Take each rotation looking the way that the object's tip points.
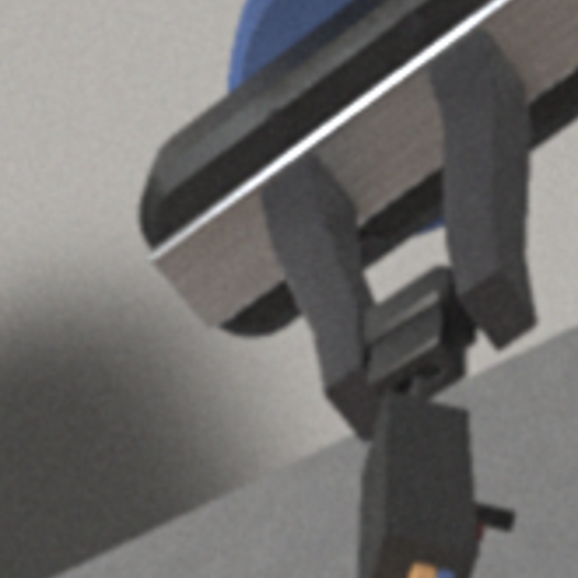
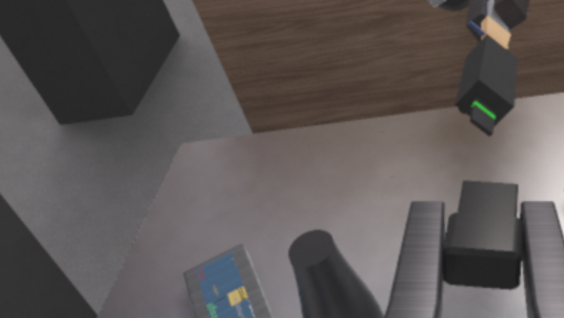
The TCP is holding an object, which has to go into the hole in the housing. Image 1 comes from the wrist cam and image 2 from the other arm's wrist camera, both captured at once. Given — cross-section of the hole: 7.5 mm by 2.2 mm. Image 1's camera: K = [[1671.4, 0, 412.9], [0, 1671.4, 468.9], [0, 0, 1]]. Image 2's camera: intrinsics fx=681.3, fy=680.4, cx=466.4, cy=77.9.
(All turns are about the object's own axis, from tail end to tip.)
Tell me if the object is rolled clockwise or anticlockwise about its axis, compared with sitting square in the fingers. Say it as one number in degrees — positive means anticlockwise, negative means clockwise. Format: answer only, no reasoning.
-14

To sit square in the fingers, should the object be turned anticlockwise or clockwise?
Anticlockwise

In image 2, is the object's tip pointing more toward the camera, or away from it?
Toward
